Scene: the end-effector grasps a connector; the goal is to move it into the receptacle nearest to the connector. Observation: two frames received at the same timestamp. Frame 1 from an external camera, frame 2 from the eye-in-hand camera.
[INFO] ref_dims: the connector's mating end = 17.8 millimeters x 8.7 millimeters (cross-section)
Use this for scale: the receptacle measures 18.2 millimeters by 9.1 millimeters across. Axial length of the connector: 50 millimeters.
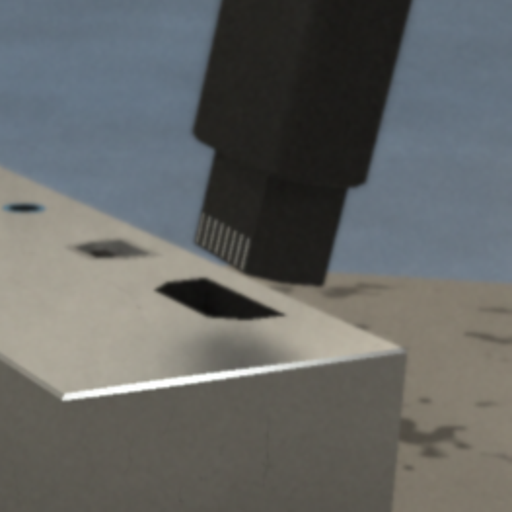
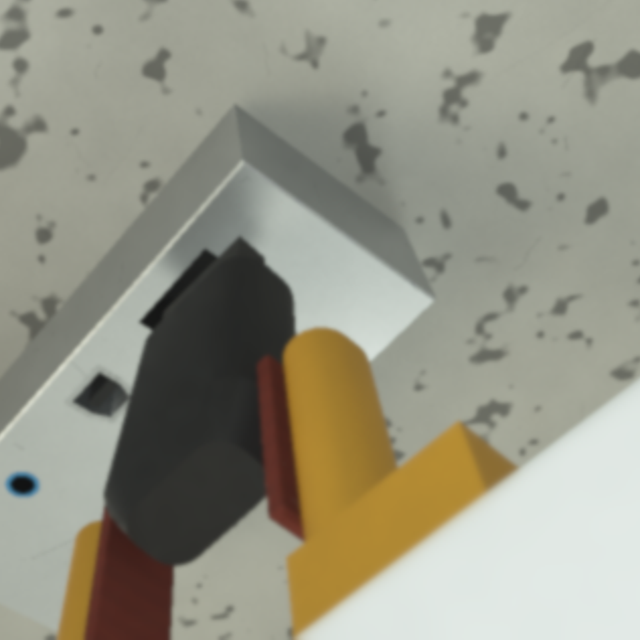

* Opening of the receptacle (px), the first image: (212, 299)
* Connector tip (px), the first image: (251, 262)
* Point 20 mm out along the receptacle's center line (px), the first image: (222, 132)
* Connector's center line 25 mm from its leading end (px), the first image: (303, 43)
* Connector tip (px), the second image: (221, 290)
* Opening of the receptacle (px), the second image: (192, 299)
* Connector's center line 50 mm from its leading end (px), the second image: (197, 502)
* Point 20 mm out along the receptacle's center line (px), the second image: (193, 377)
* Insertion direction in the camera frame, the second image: [-0.03, -0.41, 0.91]
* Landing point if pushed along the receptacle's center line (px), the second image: (220, 269)
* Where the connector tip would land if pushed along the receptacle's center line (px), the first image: (247, 316)
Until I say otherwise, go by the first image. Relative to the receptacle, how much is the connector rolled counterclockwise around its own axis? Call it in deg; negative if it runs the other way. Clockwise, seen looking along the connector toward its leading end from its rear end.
-3
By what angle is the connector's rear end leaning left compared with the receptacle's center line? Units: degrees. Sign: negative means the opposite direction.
-9
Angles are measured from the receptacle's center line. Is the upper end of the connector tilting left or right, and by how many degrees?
Right, 9 degrees
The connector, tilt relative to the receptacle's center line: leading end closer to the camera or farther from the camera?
Closer
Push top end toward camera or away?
toward
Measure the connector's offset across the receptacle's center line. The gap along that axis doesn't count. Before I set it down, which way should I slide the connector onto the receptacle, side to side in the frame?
Left
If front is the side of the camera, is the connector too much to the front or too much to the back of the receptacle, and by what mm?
Too much to the front, 6.3 mm.
